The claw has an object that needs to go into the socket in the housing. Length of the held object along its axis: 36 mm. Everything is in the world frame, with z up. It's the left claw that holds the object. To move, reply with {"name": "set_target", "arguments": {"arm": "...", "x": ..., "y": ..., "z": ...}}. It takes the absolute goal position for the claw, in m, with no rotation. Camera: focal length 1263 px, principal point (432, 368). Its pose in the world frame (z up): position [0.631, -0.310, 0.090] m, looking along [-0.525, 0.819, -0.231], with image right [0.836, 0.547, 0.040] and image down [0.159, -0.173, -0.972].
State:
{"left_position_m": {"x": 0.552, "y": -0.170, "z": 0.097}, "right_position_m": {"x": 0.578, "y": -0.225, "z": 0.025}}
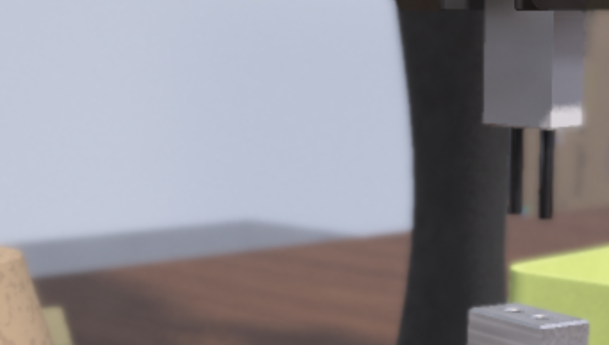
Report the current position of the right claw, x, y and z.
{"x": 0.578, "y": -0.225, "z": 0.025}
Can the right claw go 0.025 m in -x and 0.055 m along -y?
{"name": "set_target", "arguments": {"arm": "right", "x": 0.553, "y": -0.280, "z": 0.025}}
